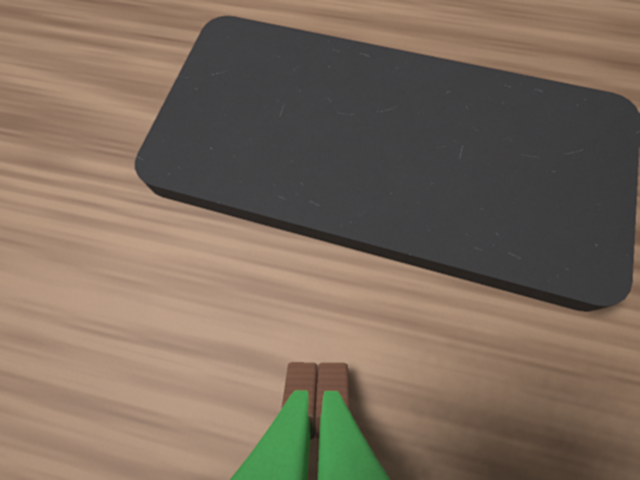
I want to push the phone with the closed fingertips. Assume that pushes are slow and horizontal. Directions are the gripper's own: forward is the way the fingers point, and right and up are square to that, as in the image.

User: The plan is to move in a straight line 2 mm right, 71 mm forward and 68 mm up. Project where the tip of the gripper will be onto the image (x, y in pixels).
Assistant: (328, 95)

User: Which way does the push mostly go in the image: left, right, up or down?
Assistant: up

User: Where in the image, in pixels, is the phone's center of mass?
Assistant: (384, 145)

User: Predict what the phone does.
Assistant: It slides, and turns clockwise by about 30° (seen from above).
